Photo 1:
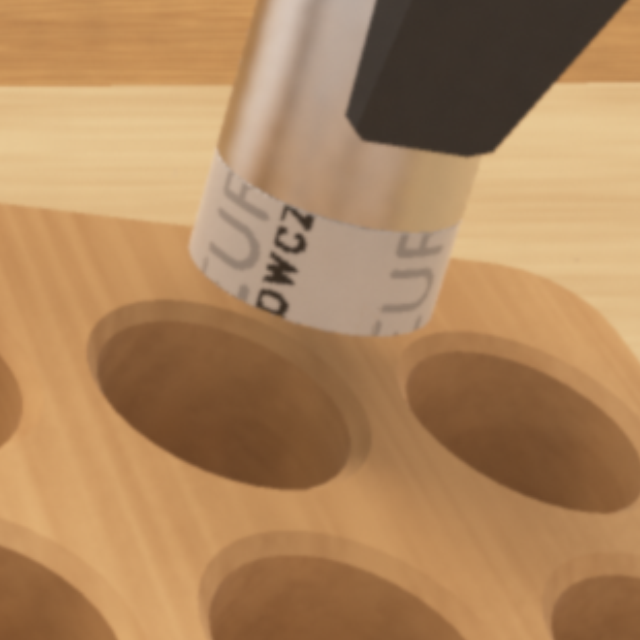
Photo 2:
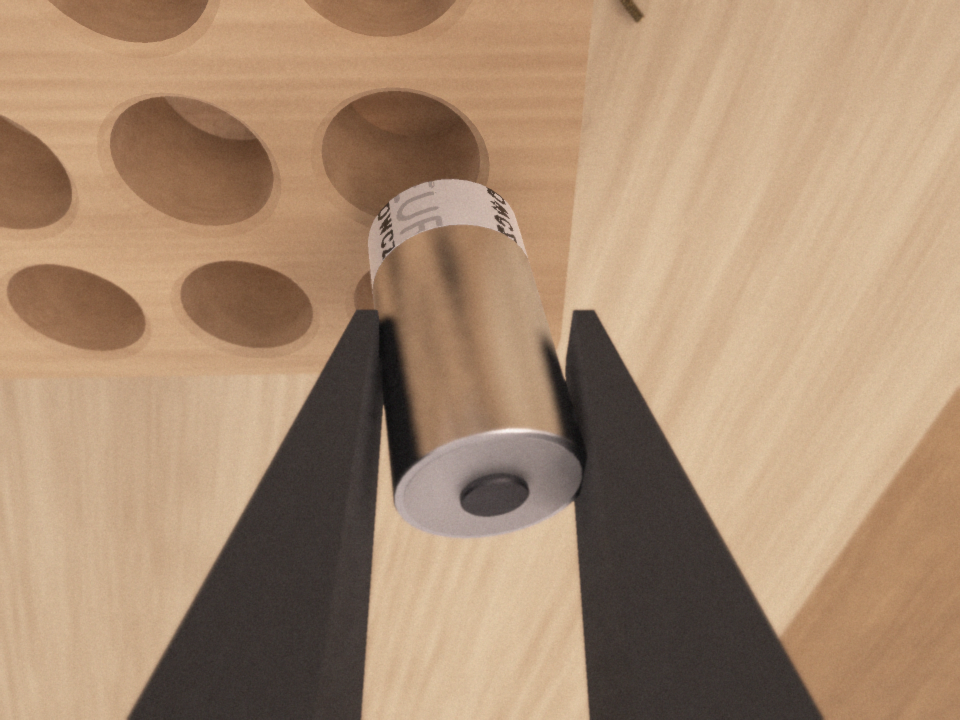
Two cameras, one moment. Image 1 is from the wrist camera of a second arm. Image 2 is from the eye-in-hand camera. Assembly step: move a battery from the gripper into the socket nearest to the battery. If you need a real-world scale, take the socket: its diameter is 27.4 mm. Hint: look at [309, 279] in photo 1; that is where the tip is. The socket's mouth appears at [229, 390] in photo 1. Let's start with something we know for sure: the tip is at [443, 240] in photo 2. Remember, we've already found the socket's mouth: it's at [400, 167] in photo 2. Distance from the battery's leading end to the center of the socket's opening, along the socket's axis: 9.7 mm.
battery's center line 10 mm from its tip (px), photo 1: [335, 192]
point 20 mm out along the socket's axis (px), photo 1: [298, 228]
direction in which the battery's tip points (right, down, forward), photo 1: [-0.24, 0.92, 0.31]
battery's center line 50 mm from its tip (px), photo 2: [493, 491]
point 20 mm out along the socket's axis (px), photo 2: [392, 247]
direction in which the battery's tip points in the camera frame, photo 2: [-0.16, -0.75, 0.65]
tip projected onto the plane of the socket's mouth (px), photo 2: [445, 204]
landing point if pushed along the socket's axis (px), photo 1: [277, 354]
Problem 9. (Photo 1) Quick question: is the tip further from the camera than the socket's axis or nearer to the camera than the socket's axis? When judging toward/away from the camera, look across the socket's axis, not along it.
further
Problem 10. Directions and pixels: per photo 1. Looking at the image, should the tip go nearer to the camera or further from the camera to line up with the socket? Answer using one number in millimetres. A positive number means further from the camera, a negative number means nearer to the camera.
-10.5
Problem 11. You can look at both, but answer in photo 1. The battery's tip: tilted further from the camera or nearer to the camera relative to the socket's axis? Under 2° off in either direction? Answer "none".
nearer
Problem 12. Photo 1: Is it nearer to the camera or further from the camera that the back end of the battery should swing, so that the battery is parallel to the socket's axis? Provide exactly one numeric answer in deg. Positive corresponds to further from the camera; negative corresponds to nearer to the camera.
-7
